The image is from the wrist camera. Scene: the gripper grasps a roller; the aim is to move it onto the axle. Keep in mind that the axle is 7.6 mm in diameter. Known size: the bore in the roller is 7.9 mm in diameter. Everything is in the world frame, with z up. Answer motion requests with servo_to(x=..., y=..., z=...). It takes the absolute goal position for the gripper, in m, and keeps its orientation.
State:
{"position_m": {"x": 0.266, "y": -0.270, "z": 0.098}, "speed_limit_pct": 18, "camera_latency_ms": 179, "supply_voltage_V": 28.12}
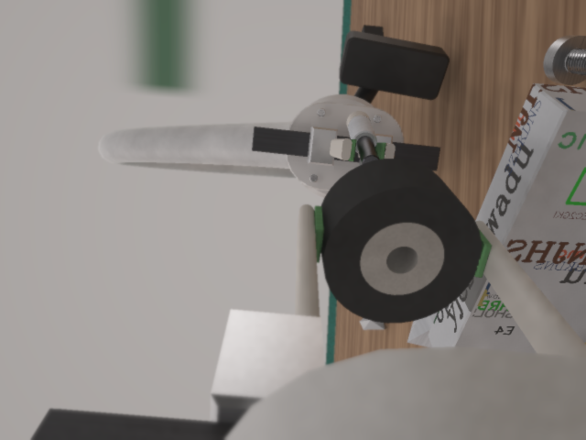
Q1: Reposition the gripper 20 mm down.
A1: servo_to(x=0.266, y=-0.270, z=0.078)
